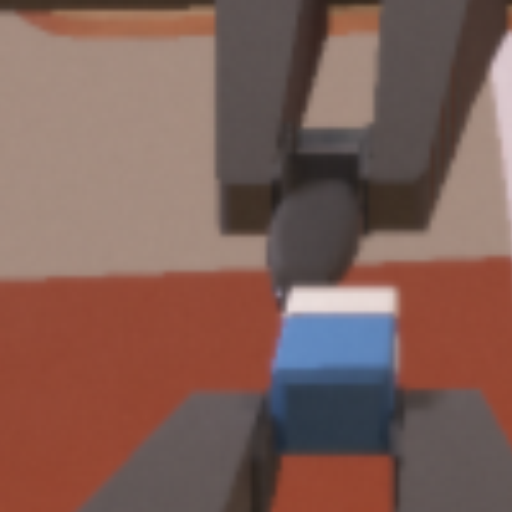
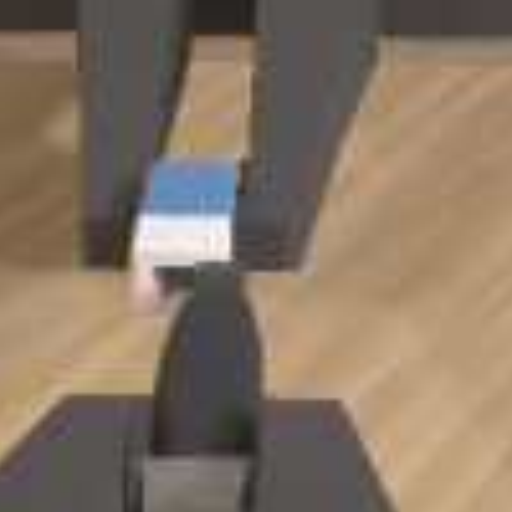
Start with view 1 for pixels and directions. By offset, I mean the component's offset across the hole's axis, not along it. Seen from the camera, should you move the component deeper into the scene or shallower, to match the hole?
Deeper
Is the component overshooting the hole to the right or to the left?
left
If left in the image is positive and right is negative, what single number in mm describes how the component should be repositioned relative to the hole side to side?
-4.3 mm
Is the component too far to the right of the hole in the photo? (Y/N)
N
